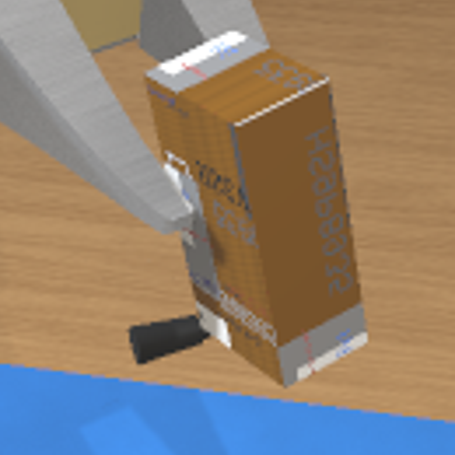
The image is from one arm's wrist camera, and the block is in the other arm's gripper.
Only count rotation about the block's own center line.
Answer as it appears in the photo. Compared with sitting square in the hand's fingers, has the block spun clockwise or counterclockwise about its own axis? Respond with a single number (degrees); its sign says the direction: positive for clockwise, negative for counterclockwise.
-5

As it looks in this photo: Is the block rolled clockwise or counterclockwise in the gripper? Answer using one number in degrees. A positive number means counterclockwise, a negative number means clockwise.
5

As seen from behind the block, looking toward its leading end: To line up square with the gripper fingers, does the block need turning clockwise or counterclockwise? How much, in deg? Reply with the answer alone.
5° counterclockwise
